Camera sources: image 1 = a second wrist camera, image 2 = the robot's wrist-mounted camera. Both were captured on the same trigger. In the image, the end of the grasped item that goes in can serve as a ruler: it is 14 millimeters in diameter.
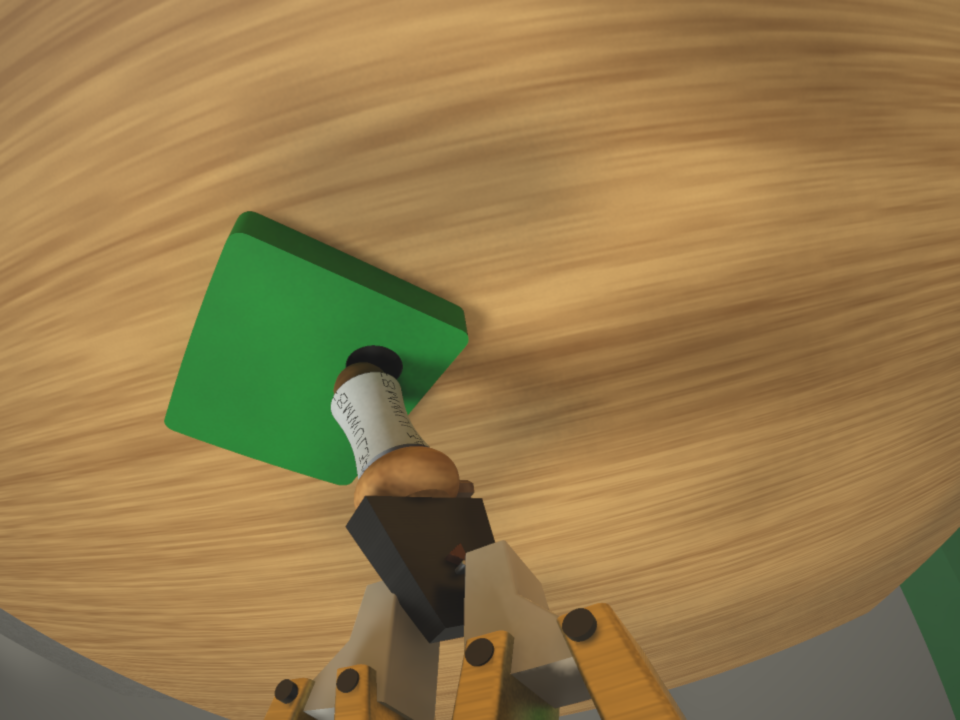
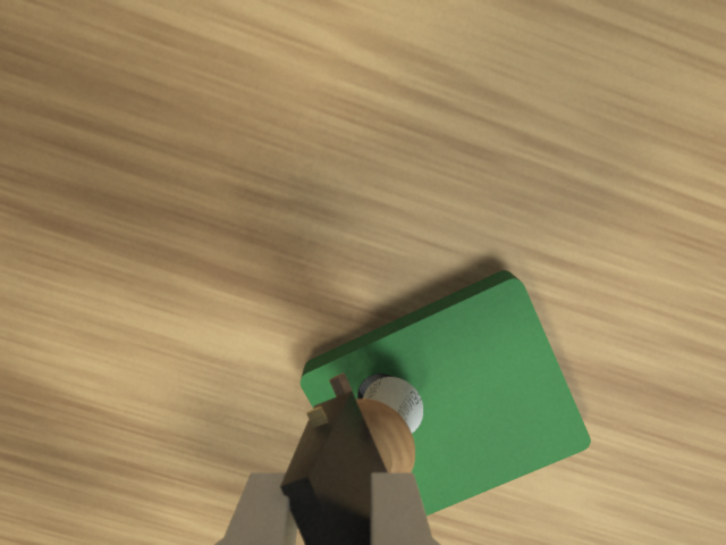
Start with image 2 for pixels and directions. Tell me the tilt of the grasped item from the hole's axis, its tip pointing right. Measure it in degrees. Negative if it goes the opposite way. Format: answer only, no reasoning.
+15

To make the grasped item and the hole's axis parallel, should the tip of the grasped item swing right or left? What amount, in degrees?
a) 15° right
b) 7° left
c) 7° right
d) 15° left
d
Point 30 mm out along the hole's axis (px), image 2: [385, 452]

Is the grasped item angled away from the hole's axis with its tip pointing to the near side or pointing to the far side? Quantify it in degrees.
Far side, 11°

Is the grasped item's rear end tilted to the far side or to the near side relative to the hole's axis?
Near side
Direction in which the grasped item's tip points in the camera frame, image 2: [0.27, -0.08, 0.96]

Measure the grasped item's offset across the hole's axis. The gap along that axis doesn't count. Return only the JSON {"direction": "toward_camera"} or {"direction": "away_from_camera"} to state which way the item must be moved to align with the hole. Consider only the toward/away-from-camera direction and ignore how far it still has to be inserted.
{"direction": "toward_camera"}

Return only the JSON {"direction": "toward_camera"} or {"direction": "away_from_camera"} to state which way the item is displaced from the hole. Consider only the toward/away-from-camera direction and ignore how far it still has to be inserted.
{"direction": "away_from_camera"}
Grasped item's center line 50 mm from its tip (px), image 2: [349, 474]
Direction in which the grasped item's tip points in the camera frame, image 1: [-0.44, -0.62, 0.65]
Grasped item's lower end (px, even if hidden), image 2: [397, 399]
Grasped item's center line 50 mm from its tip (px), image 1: [431, 542]
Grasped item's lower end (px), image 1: [357, 380]
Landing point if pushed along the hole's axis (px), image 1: [358, 374]
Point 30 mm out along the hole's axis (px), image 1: [372, 461]
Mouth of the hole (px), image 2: [381, 395]
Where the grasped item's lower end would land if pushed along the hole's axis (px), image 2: [397, 395]
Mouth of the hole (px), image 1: [374, 367]
